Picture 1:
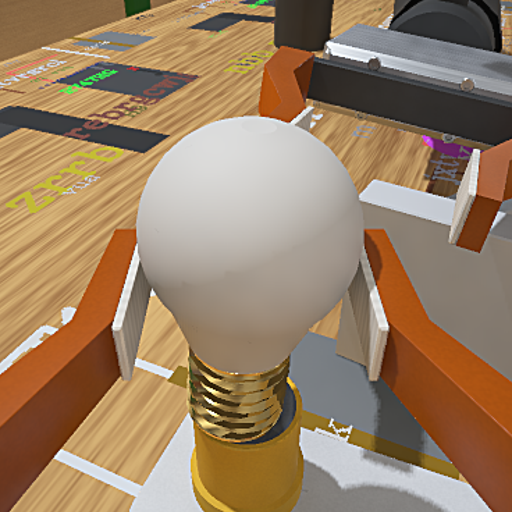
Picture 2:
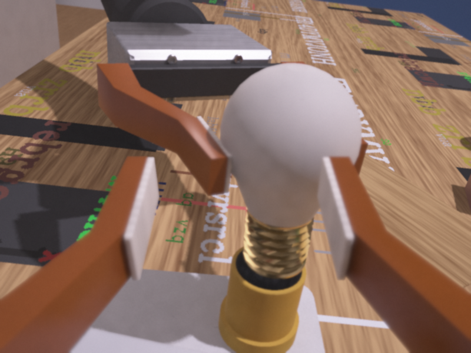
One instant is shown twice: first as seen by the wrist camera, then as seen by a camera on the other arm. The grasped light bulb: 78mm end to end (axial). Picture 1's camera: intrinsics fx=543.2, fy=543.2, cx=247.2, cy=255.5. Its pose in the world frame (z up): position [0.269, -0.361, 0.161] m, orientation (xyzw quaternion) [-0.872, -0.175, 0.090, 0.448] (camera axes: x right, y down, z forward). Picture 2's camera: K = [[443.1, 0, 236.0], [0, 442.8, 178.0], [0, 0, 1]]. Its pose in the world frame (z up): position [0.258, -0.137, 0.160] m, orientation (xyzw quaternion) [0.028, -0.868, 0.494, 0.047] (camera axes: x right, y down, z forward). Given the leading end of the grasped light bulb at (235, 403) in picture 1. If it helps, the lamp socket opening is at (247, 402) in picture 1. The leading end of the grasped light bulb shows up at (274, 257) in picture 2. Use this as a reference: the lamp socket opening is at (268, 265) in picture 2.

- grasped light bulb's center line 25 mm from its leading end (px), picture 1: (240, 336)
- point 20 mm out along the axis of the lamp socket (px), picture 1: (247, 350)
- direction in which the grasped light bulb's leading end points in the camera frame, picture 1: [-0.07, 0.81, 0.58]
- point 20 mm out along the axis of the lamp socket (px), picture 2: (276, 225)
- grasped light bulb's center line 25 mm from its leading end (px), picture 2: (280, 207)
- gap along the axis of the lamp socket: 1.8 mm
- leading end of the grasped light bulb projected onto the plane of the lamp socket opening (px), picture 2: (273, 261)
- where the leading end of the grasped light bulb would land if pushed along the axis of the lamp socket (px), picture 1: (235, 408)
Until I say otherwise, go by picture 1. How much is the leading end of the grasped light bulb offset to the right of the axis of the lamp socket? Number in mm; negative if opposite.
-3.3
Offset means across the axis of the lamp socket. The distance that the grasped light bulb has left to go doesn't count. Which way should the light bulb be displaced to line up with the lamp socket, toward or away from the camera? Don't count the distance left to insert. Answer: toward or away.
away
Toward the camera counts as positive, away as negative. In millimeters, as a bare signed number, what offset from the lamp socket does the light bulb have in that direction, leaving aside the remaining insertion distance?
1.9
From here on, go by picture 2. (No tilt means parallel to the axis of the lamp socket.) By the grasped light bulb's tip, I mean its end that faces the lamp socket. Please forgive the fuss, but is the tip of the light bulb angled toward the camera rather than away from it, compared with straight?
No
